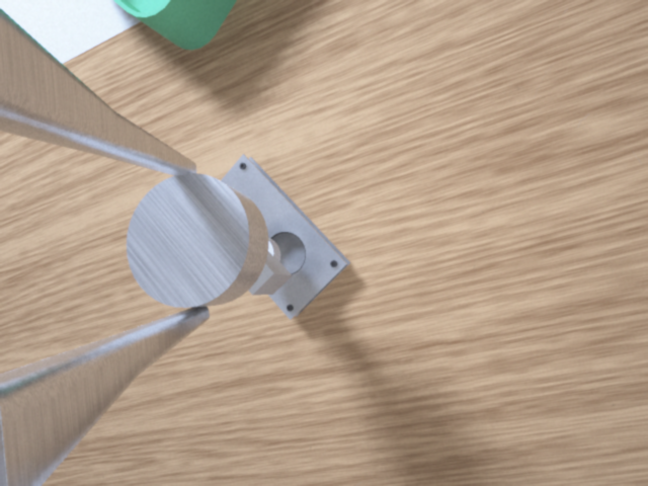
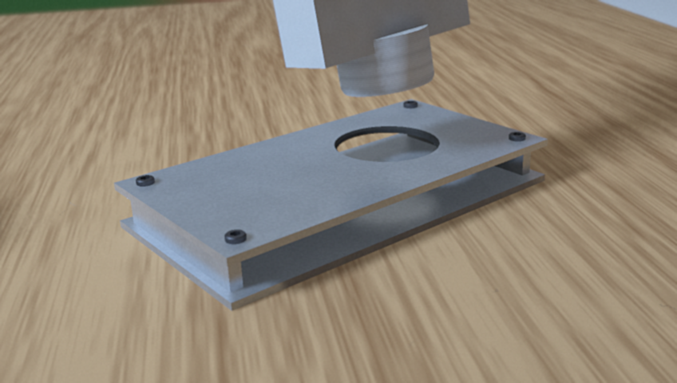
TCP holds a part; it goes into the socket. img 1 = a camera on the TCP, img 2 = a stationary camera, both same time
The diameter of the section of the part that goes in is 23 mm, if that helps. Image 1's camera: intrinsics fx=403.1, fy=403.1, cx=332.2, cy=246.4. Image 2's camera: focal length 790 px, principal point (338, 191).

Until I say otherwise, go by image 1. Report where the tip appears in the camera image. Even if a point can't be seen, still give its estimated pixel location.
(262, 256)
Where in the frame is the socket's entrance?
(285, 253)
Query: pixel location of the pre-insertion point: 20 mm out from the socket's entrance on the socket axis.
(271, 255)
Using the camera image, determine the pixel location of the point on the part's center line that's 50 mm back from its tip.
(222, 247)
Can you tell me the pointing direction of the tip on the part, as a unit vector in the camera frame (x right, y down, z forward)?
[0.21, 0.11, 0.97]
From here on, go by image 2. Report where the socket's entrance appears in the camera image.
(386, 142)
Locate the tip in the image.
(388, 85)
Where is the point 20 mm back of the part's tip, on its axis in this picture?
(375, 2)
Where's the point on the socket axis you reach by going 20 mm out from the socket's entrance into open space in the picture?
(385, 67)
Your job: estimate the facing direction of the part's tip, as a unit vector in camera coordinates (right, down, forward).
[0.17, 0.94, 0.31]
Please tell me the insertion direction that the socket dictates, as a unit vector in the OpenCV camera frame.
[0.03, 0.92, 0.39]
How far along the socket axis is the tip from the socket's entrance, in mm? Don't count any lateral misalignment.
17.4 mm
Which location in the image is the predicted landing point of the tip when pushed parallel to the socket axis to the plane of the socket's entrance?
(388, 152)
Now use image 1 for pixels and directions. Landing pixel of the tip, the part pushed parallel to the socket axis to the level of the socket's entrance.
(275, 254)
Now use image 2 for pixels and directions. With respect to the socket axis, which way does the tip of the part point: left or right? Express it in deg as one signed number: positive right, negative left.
8
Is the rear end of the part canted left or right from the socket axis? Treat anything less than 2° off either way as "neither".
Left
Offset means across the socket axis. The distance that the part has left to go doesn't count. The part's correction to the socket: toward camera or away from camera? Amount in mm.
Away from camera, 6.8 mm.
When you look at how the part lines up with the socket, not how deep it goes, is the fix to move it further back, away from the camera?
Yes
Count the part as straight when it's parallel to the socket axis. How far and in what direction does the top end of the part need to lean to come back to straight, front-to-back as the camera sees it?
5° toward the camera
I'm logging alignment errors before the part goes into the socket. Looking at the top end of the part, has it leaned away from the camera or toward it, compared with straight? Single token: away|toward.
away
